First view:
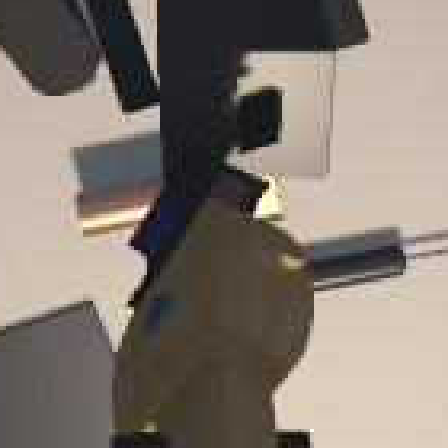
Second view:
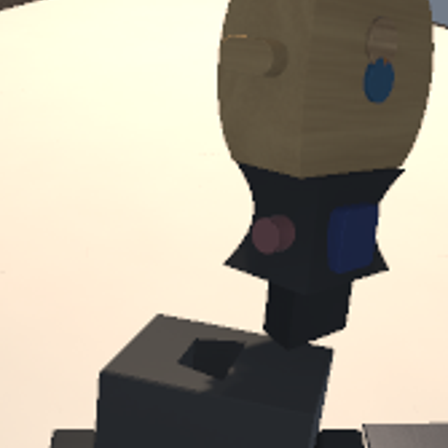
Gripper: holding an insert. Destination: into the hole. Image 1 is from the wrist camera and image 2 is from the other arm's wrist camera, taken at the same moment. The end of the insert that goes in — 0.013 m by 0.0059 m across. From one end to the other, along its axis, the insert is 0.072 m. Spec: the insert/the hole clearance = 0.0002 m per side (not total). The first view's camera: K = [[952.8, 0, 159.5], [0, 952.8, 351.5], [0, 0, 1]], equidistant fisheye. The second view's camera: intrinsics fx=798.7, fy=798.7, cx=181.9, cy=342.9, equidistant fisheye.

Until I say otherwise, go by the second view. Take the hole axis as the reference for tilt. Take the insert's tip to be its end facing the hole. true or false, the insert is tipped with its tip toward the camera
false
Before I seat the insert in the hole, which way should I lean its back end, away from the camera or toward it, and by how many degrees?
Away from the camera, by 2 degrees.
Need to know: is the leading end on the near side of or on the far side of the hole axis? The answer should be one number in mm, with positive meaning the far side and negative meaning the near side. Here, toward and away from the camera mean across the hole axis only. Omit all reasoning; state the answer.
8.5
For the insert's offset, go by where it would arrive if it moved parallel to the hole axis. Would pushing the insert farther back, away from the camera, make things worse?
Yes
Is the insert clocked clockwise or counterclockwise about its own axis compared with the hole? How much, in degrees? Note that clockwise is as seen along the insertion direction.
Clockwise, 30 degrees
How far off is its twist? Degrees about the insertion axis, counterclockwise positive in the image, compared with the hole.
-30
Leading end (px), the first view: (195, 179)
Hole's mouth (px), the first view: (259, 116)
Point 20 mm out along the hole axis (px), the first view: (271, 195)
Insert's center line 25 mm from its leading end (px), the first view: (203, 284)
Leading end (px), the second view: (300, 332)
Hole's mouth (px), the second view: (210, 355)
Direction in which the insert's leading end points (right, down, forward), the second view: [-0.07, 0.92, 0.40]
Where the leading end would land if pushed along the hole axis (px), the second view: (298, 343)
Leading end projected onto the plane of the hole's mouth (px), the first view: (194, 173)
